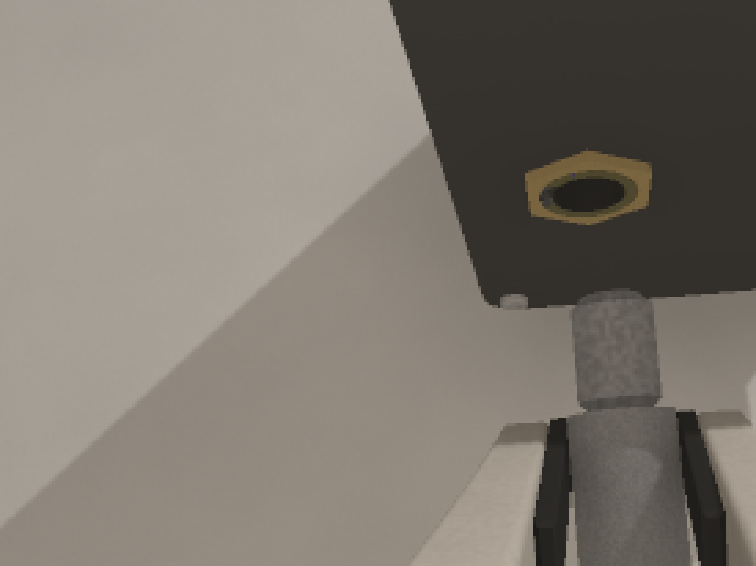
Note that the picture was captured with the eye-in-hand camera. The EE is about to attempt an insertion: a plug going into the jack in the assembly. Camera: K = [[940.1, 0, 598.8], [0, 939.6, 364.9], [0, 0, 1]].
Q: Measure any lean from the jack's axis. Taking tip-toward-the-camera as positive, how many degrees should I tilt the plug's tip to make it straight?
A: -9 degrees
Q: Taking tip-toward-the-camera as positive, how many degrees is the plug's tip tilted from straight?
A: 9 degrees
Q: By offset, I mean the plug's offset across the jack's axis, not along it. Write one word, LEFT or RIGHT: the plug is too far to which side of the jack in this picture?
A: RIGHT
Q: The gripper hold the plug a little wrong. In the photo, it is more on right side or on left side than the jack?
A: Right side
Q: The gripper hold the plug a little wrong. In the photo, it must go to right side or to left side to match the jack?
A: Left side
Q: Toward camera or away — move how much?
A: 15 mm away from the camera.
